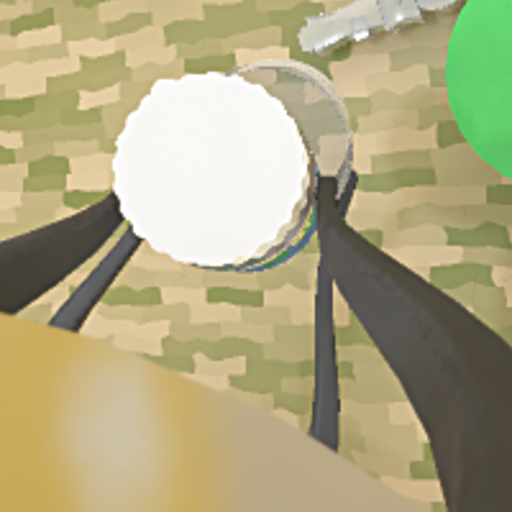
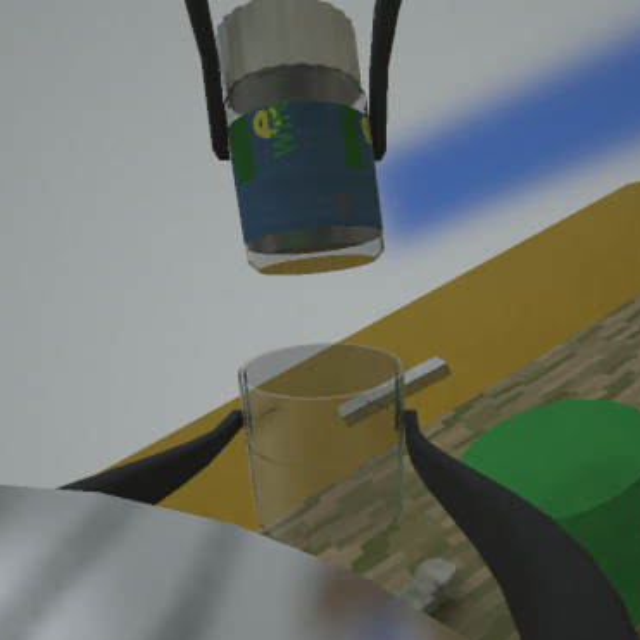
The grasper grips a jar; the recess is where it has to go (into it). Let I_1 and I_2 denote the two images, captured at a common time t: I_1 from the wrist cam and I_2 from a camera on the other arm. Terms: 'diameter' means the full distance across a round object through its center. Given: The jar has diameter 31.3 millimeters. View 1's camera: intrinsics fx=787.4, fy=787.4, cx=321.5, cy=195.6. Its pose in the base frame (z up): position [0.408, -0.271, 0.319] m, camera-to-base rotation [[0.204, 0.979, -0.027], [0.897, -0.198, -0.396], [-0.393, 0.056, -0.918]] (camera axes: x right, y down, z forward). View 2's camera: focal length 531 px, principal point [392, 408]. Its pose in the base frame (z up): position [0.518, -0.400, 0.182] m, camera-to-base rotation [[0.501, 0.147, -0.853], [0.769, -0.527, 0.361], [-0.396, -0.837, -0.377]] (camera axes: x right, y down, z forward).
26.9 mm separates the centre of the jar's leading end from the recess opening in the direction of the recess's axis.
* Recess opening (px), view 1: [265, 151]
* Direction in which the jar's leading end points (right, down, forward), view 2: [0.12, 0.98, 0.14]
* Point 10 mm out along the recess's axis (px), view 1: [261, 157]
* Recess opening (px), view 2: [322, 367]
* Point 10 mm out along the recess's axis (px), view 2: [320, 330]
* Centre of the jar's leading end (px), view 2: [318, 265]
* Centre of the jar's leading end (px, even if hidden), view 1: [251, 198]
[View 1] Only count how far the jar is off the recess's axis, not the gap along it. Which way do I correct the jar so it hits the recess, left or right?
right
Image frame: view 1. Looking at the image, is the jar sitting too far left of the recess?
Yes
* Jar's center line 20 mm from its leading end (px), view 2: [305, 174]
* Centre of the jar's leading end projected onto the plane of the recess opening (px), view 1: [263, 177]
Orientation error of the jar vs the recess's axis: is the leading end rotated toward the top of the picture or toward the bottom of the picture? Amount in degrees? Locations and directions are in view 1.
17° down
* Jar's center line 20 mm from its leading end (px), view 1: [236, 188]
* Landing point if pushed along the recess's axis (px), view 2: [324, 375]
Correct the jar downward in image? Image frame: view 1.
No
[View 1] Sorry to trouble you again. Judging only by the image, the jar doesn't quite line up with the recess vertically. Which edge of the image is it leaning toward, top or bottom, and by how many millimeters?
Bottom, 6 mm
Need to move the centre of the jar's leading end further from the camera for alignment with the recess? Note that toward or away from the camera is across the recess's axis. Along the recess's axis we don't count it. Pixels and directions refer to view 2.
Yes
